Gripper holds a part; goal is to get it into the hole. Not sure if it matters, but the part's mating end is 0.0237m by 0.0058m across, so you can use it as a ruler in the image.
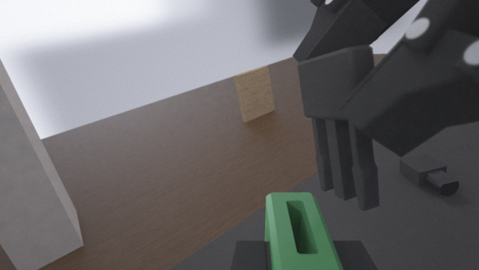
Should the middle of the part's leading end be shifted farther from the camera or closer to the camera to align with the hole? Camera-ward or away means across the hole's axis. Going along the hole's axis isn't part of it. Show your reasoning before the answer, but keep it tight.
Leading end at [347, 196], hole at [300, 224]
Gap along the axis ≈ 9.0 mm
Pushed straight in, it lands at [343, 219]
Its miss has a component of 14.2 px farther from the camera
Scale that way ≈ 2.03 px/mm
Offset = 14.2 / 2.03 = 7.0 mm
Answer: closer

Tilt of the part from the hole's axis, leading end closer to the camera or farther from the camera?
closer

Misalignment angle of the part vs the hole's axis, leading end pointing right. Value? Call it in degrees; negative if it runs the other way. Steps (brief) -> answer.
Leading end at [347, 196]
30 mm back along its center line: [335, 104]
If it were straight, that would be at [361, 108]
The difference has a component of 25.5 px left
At about 3.61 px/mm, that's 25.5 / 3.61 = 7.1 mm
Its rear end leans asin(7.1 / 30) = 14° that way, so its leading end points right
Answer: 14

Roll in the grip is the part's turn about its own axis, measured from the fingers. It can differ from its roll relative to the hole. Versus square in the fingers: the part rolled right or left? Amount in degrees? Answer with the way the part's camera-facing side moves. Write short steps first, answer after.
Across its leading end, its midline runs from [339, 199] to [354, 194]
Square in the fingers, that would run from [338, 198] to [356, 195]
So it's rolled about 14° right
Answer: right, 14°

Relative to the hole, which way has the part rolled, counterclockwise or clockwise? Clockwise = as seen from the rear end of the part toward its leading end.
counterclockwise

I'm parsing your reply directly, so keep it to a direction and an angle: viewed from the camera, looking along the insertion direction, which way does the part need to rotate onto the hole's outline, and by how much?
clockwise 20°

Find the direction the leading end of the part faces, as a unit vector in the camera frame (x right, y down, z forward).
[0.16, 0.98, 0.11]

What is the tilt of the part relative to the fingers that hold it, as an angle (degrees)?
48°
